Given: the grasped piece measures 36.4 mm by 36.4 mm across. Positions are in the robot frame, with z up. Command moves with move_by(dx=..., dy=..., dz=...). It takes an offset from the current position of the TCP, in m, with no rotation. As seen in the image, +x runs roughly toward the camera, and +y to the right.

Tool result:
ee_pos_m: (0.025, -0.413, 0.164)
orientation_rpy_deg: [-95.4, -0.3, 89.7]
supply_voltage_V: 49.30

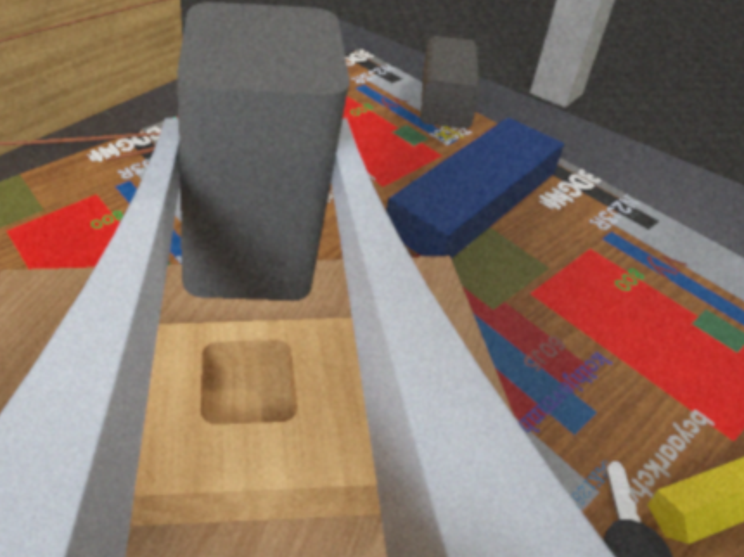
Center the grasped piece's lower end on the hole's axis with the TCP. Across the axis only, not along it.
move_by(dx=-0.017, dy=0.000, dz=0.000)

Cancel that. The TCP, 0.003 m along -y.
move_by(dx=0.000, dy=-0.003, dz=0.000)

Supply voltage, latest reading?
49.30 V
